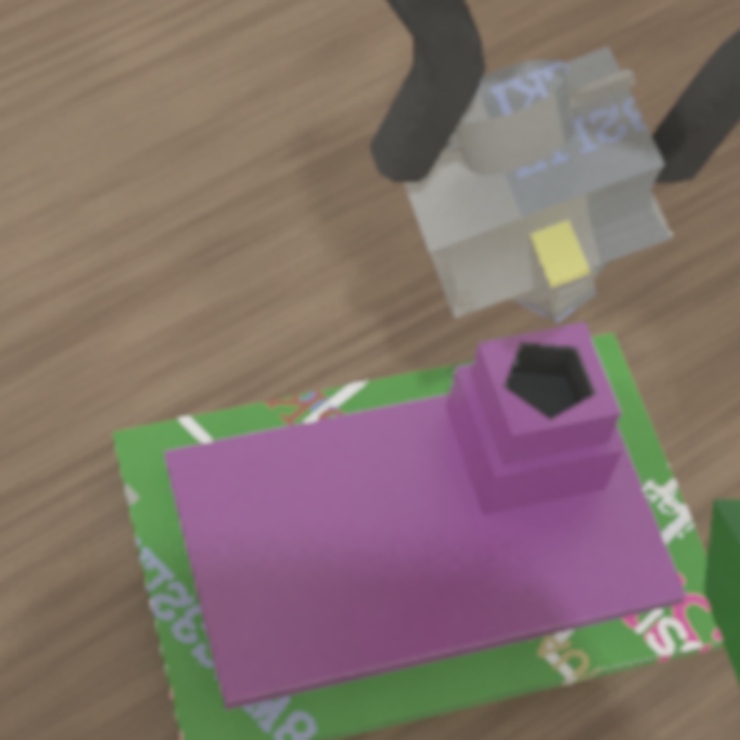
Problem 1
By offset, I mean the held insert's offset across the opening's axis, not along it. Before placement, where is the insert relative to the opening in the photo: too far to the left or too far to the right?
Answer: It's too far to the left.
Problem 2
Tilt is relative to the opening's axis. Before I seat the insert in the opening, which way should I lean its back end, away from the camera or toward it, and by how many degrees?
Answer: Away from the camera, by 10 degrees.
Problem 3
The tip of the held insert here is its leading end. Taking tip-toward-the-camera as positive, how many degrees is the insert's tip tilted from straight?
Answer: -10 degrees
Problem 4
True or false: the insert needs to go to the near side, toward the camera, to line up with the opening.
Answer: True
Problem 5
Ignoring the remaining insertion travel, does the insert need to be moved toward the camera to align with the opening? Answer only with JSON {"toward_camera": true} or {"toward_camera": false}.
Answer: {"toward_camera": true}
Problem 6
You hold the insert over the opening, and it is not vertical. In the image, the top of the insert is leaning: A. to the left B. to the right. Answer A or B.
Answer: A
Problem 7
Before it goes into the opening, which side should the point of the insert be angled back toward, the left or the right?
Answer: It should be angled back toward the left.
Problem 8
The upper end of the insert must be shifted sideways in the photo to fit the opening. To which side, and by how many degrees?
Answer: Right, 15°
